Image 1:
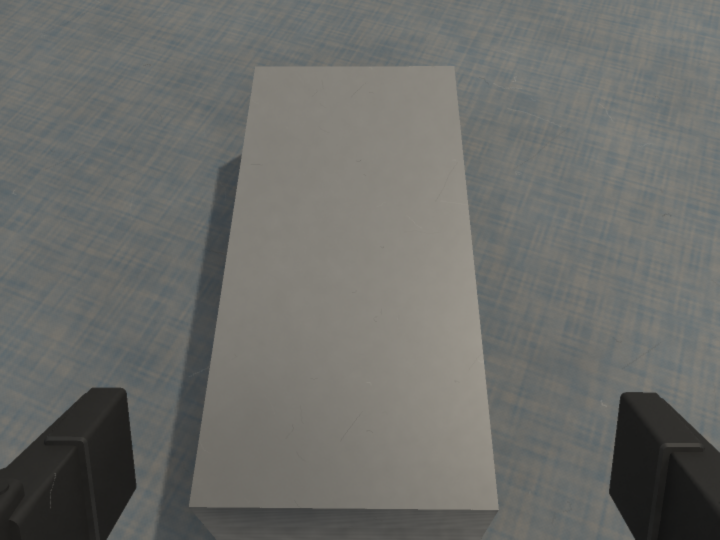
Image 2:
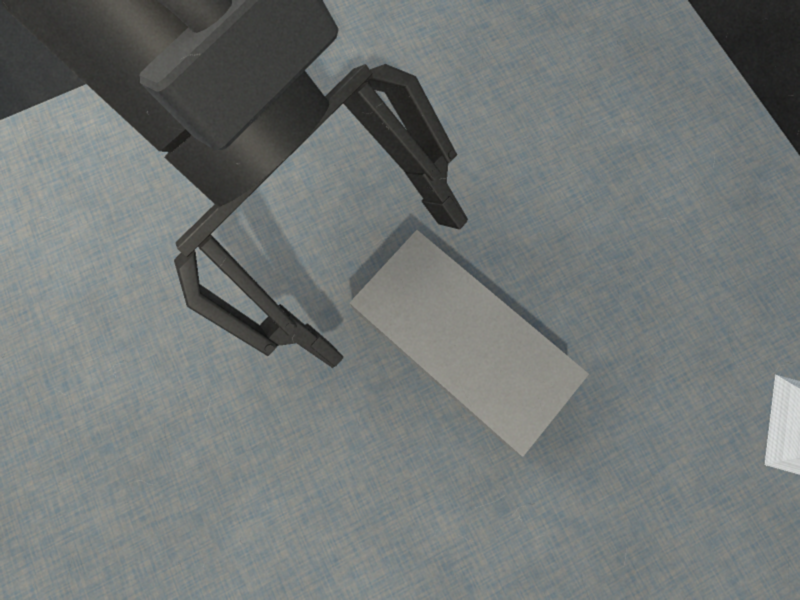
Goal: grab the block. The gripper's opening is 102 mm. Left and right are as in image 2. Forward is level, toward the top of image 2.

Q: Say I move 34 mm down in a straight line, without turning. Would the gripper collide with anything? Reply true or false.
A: true
